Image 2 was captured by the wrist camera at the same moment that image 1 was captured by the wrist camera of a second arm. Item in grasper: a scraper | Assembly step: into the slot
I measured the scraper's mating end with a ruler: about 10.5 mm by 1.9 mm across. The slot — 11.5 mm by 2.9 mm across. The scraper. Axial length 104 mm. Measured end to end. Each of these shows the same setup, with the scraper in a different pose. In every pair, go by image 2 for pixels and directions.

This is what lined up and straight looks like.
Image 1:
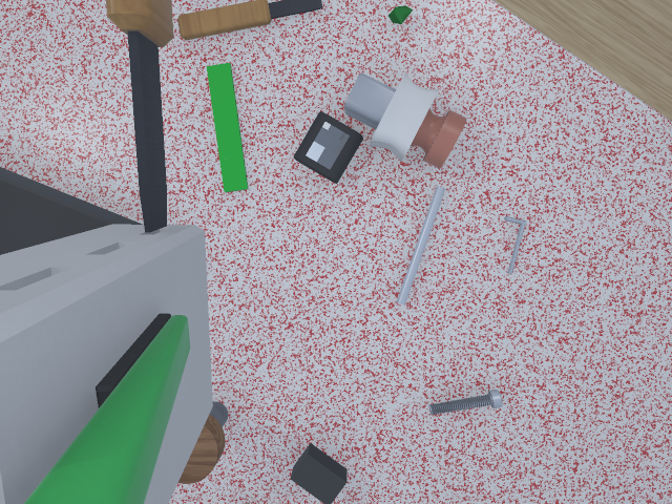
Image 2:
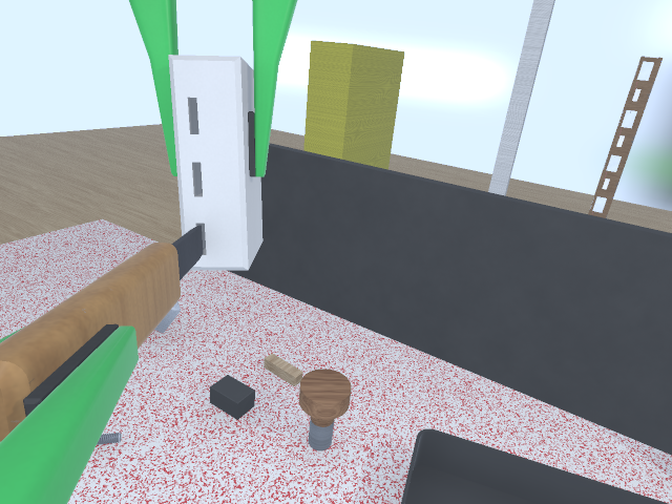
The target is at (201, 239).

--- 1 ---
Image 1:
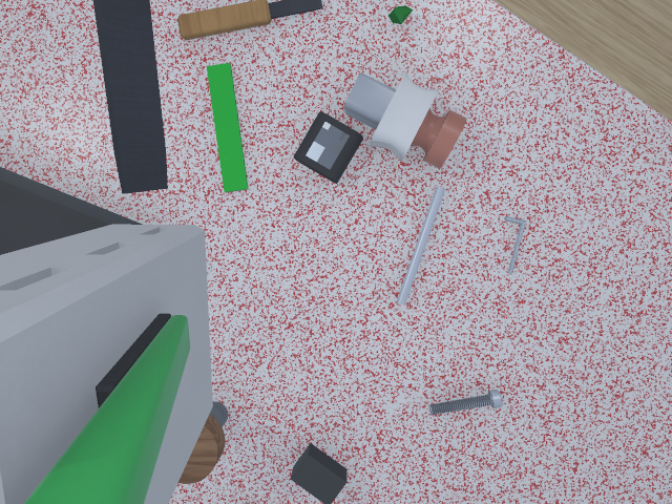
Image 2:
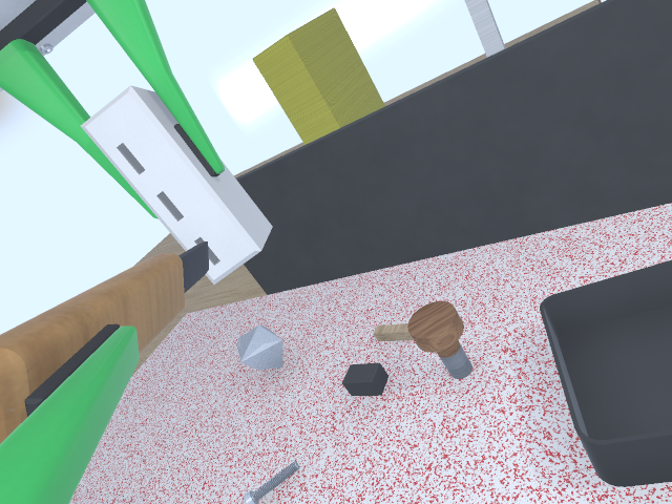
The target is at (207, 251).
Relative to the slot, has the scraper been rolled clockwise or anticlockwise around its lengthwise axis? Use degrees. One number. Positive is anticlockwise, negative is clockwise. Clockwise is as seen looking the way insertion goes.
-36
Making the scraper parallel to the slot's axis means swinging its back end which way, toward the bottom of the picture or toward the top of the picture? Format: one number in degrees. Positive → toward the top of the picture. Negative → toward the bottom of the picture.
-4
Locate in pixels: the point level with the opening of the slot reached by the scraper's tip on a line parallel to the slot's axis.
(212, 249)

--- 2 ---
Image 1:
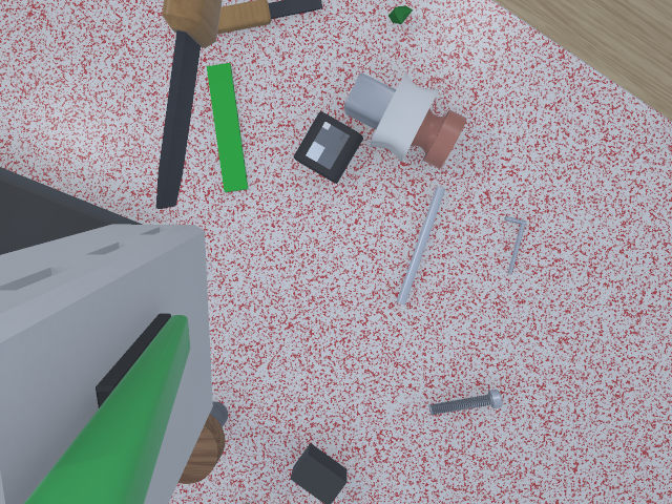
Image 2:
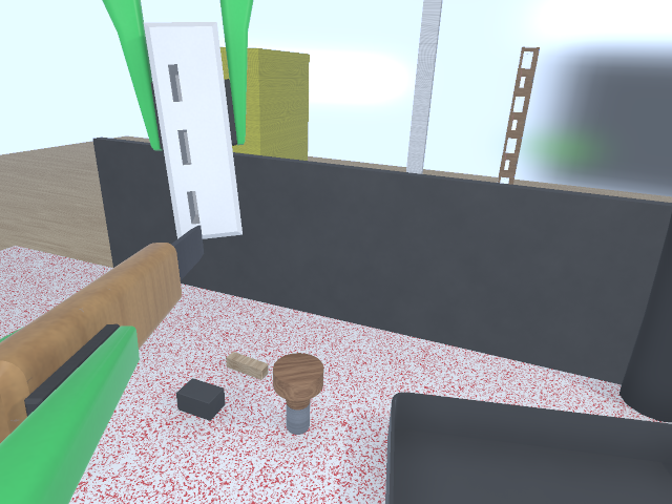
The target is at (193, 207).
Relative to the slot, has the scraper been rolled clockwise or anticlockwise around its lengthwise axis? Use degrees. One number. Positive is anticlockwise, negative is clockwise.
-2
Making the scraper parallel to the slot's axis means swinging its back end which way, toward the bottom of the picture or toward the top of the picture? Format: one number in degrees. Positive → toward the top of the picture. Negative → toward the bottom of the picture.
1
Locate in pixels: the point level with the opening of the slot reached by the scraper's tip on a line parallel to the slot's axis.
(201, 237)

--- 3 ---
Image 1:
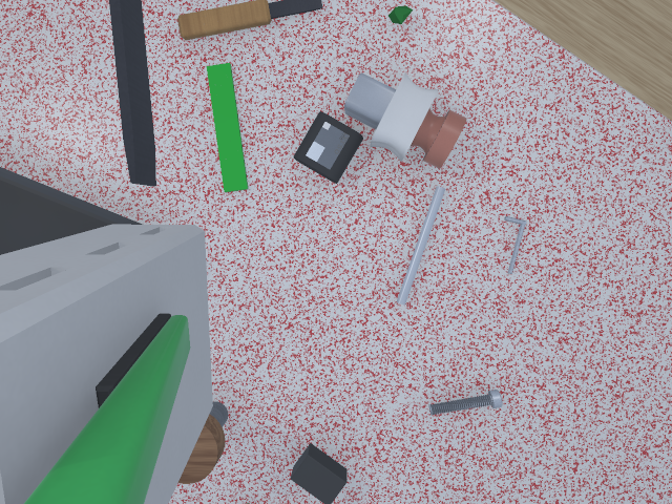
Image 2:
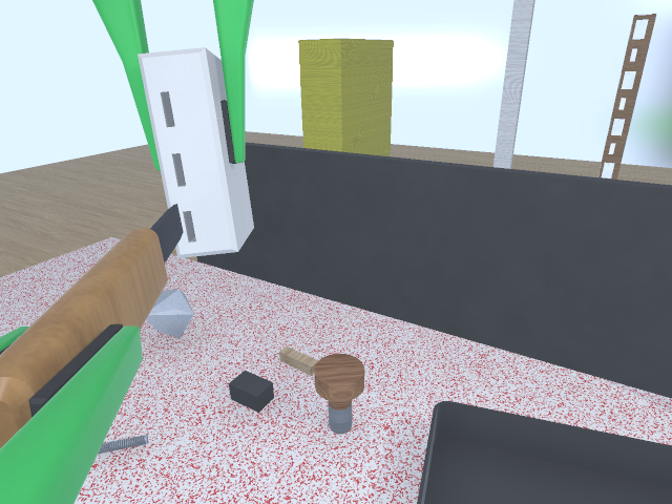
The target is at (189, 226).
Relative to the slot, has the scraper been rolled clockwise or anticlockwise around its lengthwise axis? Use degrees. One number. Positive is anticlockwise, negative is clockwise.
-1
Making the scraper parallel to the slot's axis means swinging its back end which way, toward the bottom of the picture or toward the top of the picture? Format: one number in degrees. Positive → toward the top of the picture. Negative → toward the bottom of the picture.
5
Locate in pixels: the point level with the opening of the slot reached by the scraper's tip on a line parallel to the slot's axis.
(187, 213)

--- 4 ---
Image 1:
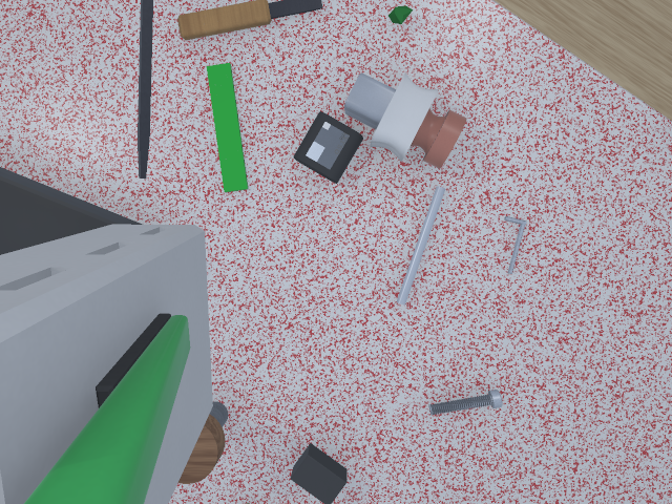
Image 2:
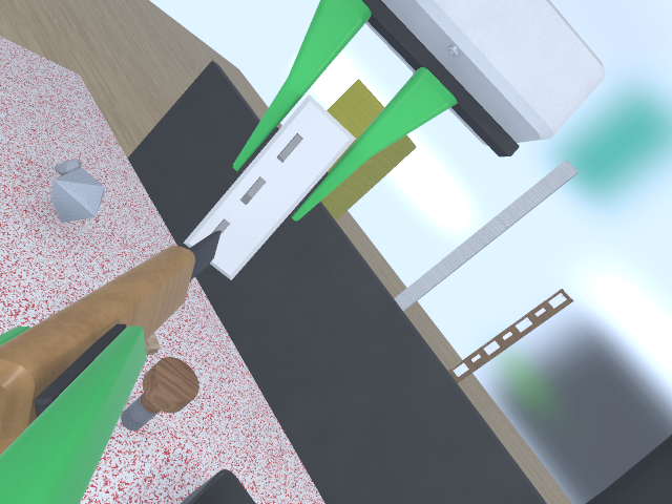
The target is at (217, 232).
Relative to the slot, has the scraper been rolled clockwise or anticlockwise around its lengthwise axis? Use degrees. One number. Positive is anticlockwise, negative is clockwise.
24
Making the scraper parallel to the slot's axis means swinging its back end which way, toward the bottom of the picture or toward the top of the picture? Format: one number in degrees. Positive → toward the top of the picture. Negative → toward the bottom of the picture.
0
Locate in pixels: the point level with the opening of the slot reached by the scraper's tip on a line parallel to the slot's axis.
(221, 237)
